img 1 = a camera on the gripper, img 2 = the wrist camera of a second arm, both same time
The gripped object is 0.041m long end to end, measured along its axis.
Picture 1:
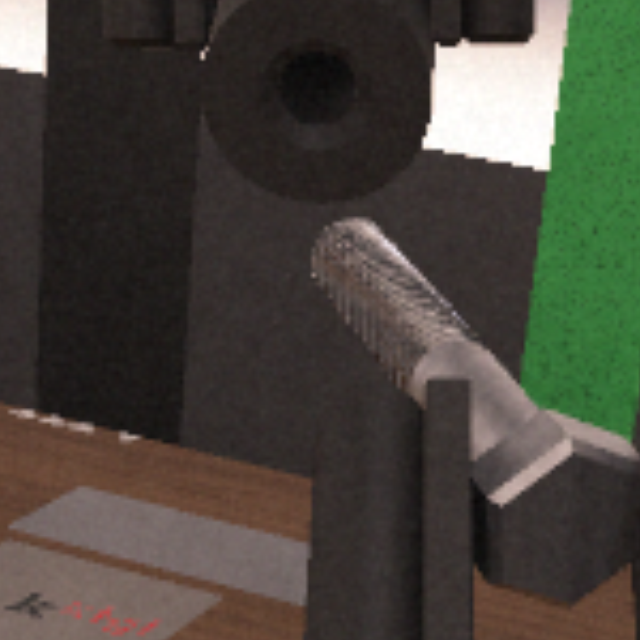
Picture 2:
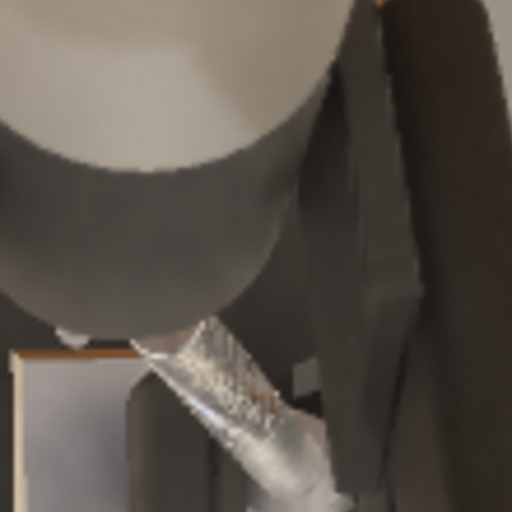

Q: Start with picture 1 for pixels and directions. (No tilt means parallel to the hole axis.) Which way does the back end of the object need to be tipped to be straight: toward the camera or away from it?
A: The back end needs to be tipped away from the camera.
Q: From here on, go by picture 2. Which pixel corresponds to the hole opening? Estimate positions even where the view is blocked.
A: [121, 181]
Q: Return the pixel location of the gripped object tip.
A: [163, 316]
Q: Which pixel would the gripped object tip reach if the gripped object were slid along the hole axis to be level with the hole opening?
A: [188, 179]
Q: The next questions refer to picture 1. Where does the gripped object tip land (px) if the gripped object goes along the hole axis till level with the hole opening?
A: [364, 96]
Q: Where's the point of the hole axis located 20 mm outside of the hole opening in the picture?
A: [302, 207]
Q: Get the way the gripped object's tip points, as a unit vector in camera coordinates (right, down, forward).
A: [-0.34, -0.51, 0.79]
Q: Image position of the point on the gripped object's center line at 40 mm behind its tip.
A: [567, 522]
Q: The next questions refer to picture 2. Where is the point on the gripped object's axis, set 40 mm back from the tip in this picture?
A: [299, 477]
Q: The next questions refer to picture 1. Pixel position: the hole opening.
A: [317, 96]
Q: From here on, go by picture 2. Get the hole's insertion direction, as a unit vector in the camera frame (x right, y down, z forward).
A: [0.00, -0.32, -0.95]
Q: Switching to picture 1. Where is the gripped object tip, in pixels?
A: [350, 257]
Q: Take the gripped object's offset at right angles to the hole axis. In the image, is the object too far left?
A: No
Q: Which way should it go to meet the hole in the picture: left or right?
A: Left
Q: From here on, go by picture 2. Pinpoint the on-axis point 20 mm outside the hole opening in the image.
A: [111, 285]
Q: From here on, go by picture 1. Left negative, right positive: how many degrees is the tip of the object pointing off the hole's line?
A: -18.5°
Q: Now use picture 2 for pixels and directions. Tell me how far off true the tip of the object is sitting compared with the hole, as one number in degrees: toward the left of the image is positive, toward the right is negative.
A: 20.0°
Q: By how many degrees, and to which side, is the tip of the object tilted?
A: 20.0° to the left
